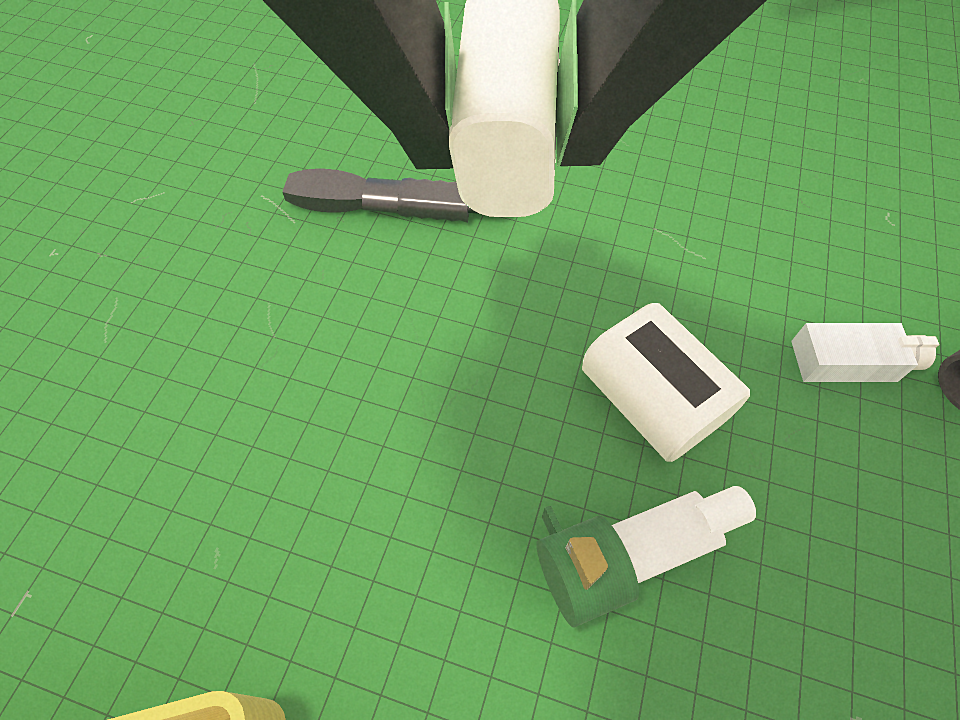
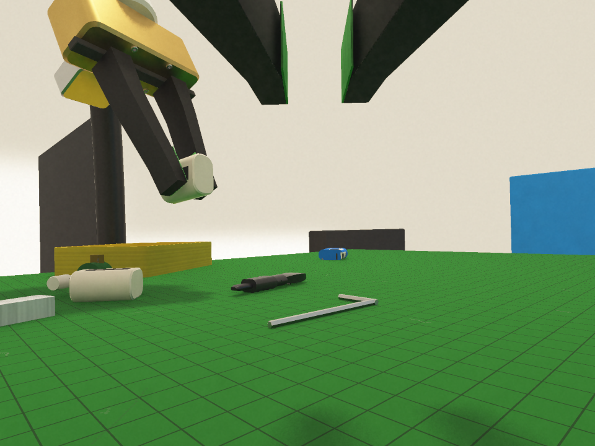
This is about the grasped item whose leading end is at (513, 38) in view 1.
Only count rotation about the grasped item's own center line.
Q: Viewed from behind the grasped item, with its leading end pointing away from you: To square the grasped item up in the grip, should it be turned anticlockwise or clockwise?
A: Clockwise
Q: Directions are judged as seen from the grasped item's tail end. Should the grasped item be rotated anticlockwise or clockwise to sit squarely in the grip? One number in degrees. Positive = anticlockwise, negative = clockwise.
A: -5
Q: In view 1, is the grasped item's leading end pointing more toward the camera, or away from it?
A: Away
